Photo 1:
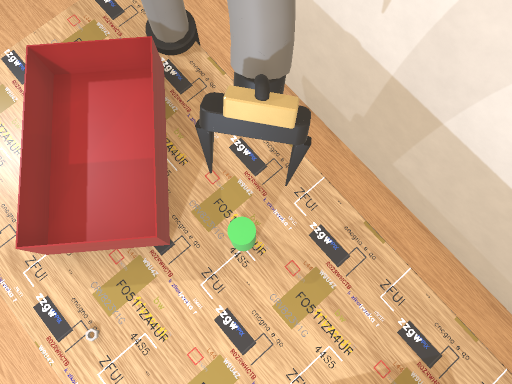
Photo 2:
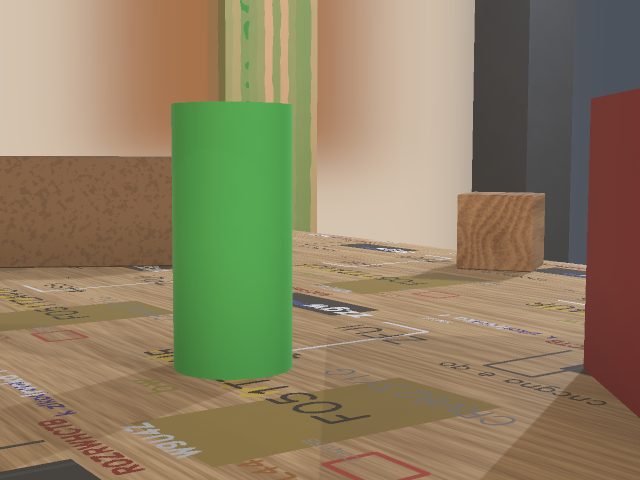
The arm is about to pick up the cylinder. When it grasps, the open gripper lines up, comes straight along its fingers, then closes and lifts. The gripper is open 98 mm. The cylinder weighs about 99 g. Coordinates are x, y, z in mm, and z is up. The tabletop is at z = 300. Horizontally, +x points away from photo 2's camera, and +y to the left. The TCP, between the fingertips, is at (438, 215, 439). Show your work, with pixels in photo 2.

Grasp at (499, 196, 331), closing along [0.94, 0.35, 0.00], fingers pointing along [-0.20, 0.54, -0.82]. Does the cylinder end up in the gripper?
Open fingertips: (205, 259) and (288, 294)
Their height above the table: 31 mm
Way in: clear.
The fingers overlap it by 34 mm from their tips.
Width at the pads: 39 mm
Once gripped, the pads press on it head-on.
Weight: about 99 g
Center of mass: (232, 237)
The pads can hold that.
Answer: Yes.
